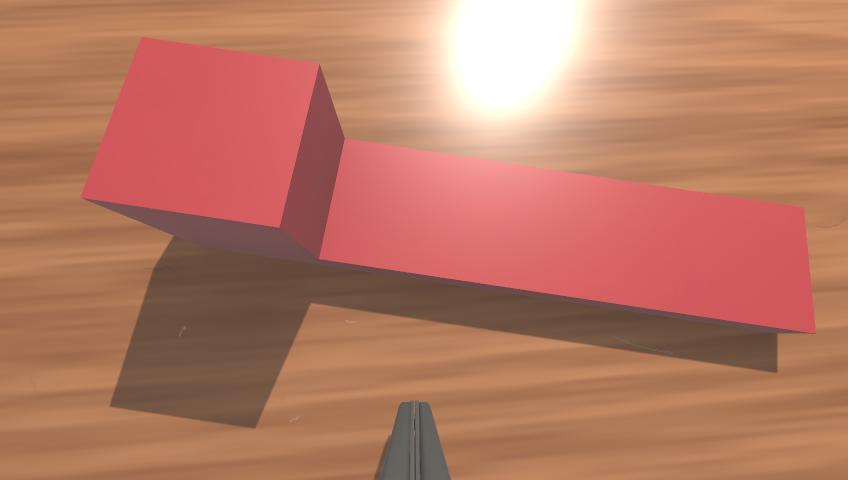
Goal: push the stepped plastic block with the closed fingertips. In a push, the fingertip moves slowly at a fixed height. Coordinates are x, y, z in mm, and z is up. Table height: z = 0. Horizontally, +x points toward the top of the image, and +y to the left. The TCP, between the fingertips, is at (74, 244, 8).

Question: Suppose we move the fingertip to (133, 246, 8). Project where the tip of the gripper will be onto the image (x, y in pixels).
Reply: (409, 185)

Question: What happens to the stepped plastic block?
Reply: It slides along with almost no turn.

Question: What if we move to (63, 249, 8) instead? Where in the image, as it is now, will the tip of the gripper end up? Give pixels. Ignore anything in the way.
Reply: (391, 459)
